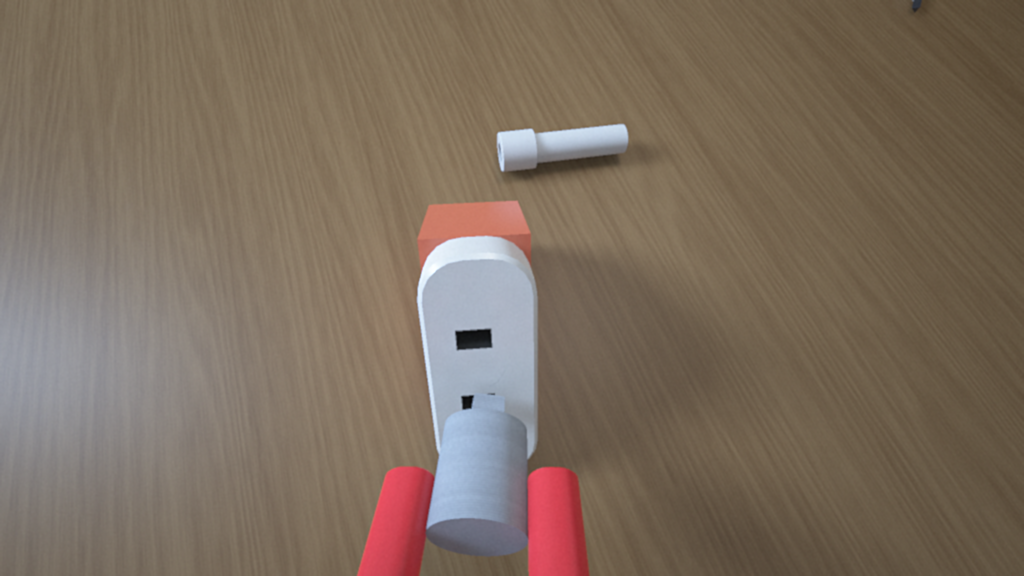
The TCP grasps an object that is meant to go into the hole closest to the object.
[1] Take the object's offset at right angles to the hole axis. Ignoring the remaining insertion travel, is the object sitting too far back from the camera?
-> No.
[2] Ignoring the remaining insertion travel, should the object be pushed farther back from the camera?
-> Yes.
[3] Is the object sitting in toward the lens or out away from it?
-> in
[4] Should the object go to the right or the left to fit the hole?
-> It should go to the left.
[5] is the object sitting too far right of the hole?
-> yes
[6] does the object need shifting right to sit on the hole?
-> no
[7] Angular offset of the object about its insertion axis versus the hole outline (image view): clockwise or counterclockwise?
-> clockwise
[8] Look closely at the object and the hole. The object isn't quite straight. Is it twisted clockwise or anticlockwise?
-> clockwise
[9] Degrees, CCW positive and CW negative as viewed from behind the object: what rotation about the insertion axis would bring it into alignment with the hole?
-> 11.1°
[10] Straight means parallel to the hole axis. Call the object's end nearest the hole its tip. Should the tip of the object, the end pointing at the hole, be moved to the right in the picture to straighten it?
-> No
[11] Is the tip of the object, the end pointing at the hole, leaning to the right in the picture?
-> Yes
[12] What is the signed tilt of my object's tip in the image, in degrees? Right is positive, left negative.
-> 6.1°
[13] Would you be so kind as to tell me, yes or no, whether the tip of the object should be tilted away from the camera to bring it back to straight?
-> Yes
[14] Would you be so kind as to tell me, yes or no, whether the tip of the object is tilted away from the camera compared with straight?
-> No
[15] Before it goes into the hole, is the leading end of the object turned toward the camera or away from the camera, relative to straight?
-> toward
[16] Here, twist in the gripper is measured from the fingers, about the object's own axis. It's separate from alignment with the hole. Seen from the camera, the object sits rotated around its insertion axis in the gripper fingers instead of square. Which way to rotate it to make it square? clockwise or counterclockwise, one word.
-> counterclockwise
